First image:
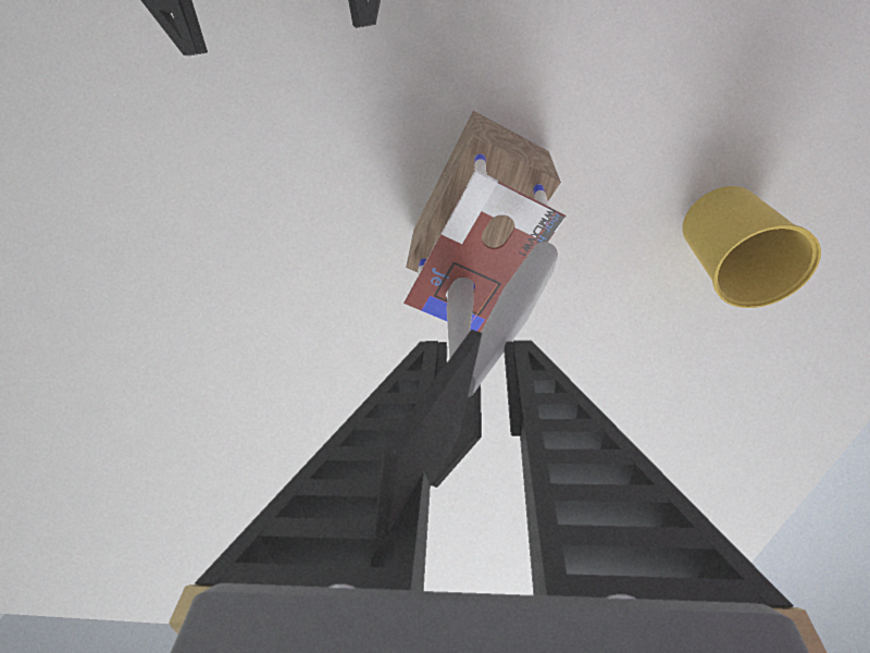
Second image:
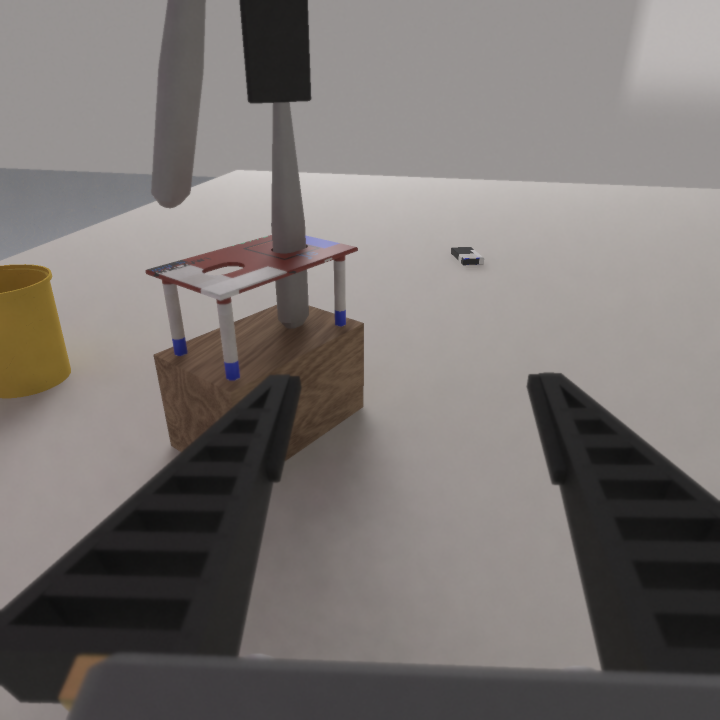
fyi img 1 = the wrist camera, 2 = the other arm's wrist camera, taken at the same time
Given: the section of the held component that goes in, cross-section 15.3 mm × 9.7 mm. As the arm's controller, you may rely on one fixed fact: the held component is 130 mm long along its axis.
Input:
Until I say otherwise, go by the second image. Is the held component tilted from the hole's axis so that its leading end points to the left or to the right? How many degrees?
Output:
Left, 12.4°
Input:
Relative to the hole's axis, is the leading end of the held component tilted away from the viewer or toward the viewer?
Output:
Away
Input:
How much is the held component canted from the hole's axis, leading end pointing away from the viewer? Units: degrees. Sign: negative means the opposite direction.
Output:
+17.9
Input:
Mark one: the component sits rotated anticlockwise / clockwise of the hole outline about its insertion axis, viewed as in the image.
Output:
anticlockwise
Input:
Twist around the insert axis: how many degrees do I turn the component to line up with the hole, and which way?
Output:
19.1°, clockwise
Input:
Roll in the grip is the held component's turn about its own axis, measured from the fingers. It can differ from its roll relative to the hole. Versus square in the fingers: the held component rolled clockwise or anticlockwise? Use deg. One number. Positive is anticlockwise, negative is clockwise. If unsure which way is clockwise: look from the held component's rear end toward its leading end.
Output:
-11.7
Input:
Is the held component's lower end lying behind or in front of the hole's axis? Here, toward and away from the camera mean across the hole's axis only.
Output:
Behind
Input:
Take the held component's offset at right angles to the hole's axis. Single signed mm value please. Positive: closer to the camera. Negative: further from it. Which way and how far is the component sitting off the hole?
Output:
-7
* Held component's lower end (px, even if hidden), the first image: [544, 258]
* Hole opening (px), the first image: [498, 232]
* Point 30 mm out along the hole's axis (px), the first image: [501, 269]
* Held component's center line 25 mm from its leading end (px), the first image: [529, 281]
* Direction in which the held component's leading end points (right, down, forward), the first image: [0.39, -0.44, 0.81]
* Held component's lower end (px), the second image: [170, 202]
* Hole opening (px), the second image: [223, 268]
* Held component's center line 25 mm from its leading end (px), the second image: [176, 133]
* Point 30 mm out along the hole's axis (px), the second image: [214, 184]
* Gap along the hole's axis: 24 mm
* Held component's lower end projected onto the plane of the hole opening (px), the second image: [180, 266]
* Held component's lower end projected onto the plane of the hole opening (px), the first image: [538, 229]
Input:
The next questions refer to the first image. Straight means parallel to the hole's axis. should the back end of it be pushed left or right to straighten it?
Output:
right
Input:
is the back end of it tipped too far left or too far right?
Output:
left
